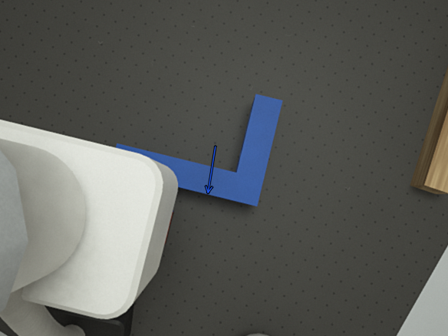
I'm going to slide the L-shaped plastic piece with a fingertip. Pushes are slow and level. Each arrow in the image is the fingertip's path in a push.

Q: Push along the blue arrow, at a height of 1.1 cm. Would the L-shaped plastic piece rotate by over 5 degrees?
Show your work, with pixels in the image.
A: The push goes from (215, 146) to (208, 192).
In the image, it goes mostly down.
The center of mass is at (212, 162).
The push's line passes through the center of mass.
Pushing down, through the center of mass, slides it with almost no turn.
Answer: No
